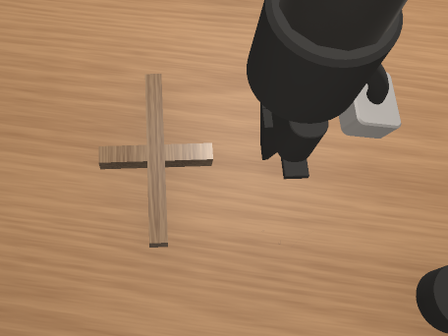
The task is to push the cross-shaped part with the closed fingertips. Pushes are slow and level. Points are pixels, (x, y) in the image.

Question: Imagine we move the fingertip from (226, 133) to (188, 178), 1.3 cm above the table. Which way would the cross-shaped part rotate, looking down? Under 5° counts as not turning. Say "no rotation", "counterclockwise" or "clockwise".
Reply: clockwise
